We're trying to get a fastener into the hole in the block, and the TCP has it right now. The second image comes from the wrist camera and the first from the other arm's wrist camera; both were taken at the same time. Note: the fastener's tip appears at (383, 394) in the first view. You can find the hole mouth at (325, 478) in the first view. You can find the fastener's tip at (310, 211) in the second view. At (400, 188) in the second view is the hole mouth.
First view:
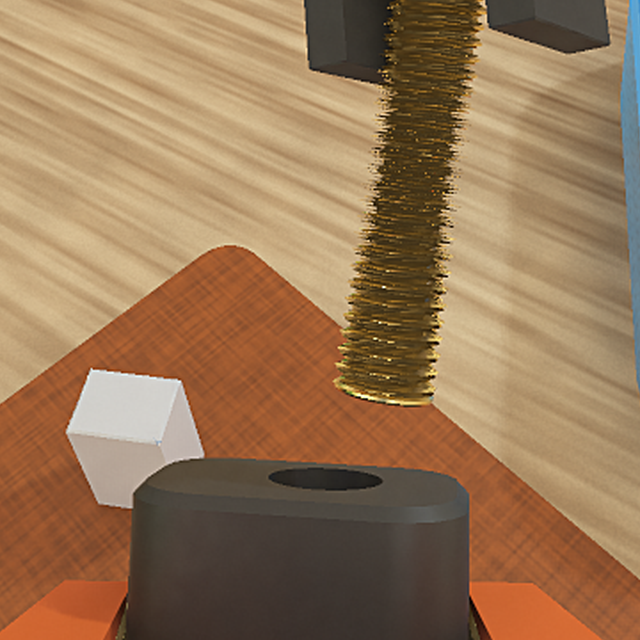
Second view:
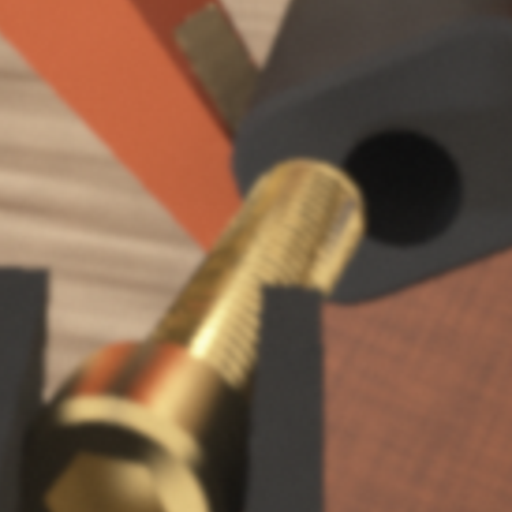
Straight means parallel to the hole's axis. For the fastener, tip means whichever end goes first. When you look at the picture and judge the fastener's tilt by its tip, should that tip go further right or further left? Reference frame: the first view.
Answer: The tip should go further right.
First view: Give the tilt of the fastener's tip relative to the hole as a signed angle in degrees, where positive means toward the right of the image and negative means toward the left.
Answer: -7°
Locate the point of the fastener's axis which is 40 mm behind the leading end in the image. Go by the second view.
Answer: (163, 431)
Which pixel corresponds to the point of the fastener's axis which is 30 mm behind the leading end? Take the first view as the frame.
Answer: (426, 85)
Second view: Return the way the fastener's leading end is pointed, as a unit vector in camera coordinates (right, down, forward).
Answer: [0.27, -0.23, 0.93]
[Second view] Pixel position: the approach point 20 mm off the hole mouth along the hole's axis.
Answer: (380, 285)
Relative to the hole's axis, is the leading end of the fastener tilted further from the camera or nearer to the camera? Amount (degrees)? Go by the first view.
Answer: further, 4°
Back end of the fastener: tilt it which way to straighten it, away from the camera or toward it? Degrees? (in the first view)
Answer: Away from the camera, 4°
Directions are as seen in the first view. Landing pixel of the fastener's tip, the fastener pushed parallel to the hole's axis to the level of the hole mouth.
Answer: (381, 490)
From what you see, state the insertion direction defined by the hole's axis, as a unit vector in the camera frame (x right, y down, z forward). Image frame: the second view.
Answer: [0.13, -0.24, 0.96]
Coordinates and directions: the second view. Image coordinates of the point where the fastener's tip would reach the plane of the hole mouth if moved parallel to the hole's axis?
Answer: (321, 172)
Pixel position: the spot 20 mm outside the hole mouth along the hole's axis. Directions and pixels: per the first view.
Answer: (330, 272)
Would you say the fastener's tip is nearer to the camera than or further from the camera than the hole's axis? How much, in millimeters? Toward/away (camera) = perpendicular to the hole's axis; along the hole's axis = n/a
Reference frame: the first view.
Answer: nearer, 4.7 mm
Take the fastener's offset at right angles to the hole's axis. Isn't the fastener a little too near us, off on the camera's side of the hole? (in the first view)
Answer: Yes
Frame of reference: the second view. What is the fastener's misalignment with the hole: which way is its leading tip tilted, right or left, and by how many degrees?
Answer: Right, 8 degrees
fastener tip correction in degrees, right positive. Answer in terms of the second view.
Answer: -8
